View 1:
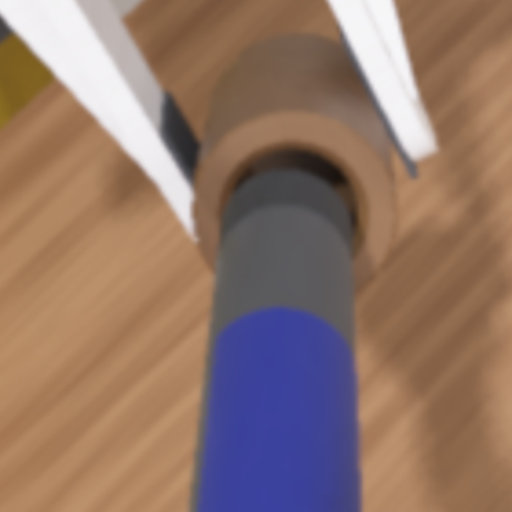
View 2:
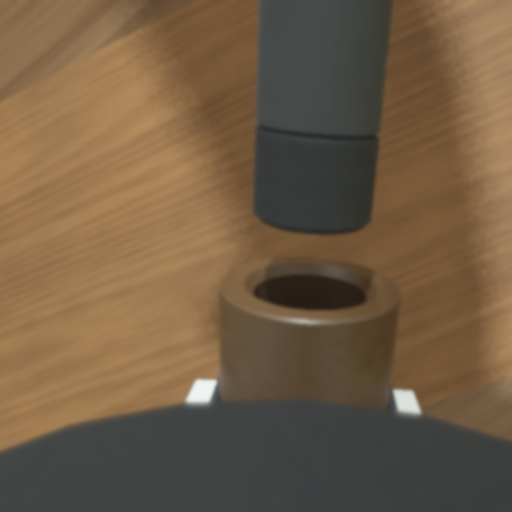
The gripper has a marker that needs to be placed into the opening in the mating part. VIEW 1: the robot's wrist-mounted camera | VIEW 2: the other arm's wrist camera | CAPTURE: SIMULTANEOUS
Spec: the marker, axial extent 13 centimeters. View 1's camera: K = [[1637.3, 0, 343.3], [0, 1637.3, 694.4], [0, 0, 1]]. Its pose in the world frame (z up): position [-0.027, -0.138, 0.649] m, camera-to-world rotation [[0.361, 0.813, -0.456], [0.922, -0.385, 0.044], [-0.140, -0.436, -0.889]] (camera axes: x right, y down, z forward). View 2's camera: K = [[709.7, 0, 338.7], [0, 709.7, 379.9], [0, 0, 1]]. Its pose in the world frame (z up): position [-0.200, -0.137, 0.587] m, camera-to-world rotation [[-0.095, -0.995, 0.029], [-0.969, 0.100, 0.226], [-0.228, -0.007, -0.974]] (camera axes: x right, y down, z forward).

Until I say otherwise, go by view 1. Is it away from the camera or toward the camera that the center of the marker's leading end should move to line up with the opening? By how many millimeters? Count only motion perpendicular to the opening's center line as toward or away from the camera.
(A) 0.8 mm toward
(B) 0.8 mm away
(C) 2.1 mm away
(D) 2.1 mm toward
C

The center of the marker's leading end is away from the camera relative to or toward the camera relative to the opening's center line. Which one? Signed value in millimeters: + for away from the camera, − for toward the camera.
-2.1

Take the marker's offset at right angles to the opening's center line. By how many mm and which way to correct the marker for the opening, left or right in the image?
0.9 mm right

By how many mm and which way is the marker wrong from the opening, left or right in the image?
0.9 mm left

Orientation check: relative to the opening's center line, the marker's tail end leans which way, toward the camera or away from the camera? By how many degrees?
Away, 2 degrees
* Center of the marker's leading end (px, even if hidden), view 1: [286, 230]
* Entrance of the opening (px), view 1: [293, 216]
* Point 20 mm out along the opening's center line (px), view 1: [290, 276]
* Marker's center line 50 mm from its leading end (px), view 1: [278, 427]
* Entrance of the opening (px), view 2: [310, 285]
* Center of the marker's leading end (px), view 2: [312, 221]
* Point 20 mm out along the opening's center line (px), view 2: [318, 149]
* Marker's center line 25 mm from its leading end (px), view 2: [324, 26]
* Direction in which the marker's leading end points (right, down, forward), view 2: [-0.08, 0.90, 0.44]
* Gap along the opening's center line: 10.5 mm
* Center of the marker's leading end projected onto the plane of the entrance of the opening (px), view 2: [308, 290]
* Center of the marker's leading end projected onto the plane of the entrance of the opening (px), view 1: [288, 201]
